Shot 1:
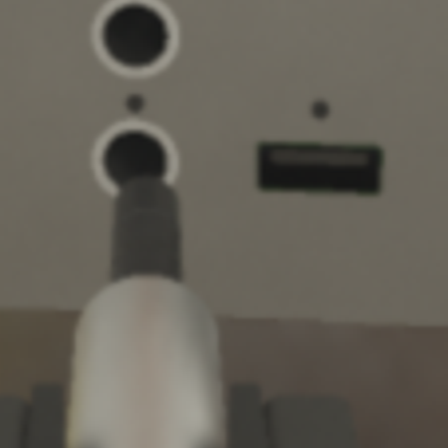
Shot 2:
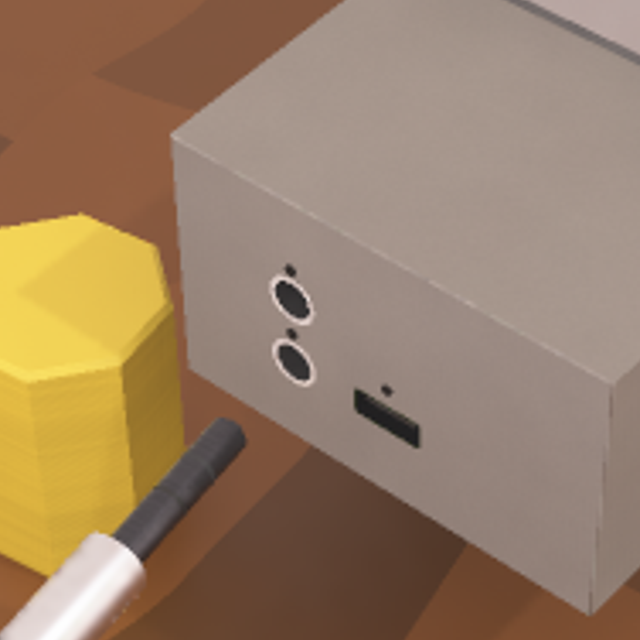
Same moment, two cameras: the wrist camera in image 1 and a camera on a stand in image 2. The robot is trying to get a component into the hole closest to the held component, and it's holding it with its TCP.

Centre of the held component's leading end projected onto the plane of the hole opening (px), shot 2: [309, 364]
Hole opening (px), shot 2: [294, 362]
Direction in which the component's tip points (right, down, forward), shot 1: [0.00, -0.23, 0.97]
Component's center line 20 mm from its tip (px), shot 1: [146, 290]
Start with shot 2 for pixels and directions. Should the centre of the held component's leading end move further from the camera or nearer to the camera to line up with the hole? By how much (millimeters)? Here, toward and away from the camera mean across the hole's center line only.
3.1 mm further
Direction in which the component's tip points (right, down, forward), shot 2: [0.59, -0.67, 0.46]
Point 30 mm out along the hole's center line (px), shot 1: [95, 264]
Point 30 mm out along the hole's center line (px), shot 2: [164, 473]
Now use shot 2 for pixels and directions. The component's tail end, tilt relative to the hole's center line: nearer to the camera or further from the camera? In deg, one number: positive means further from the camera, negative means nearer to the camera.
-1
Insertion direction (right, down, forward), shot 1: [0.11, -0.19, 0.98]
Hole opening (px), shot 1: [135, 161]
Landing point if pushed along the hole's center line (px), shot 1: [166, 147]
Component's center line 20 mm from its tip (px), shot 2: [156, 516]
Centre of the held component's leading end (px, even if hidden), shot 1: [146, 203]
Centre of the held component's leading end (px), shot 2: [233, 429]
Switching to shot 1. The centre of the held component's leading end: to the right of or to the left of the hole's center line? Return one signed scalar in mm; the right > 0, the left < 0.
2.5
